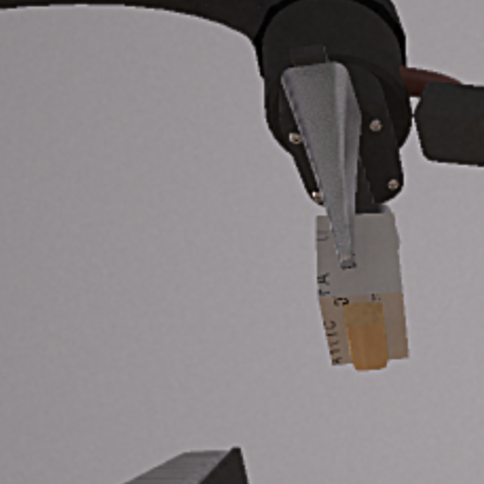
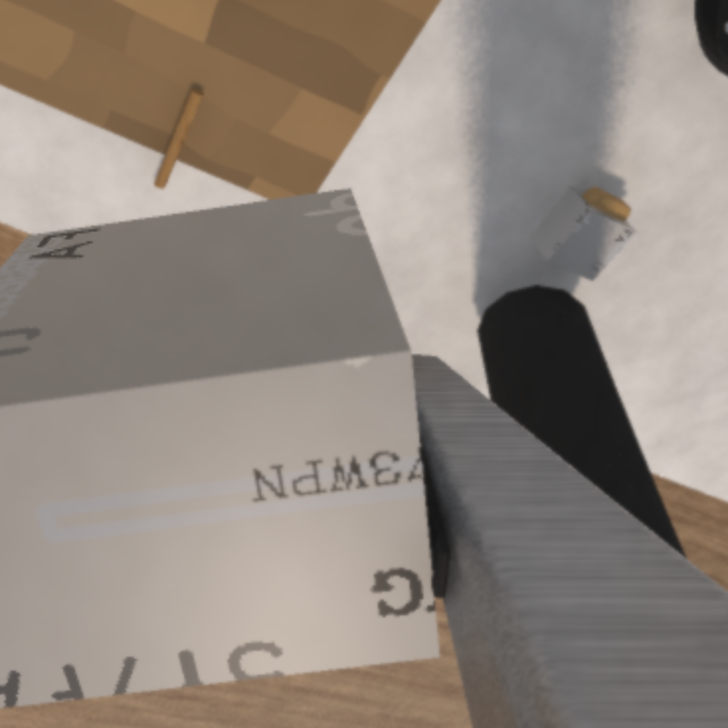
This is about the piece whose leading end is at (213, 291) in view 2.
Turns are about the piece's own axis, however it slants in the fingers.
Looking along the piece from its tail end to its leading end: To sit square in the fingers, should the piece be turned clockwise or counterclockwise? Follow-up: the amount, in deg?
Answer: 9 degrees clockwise
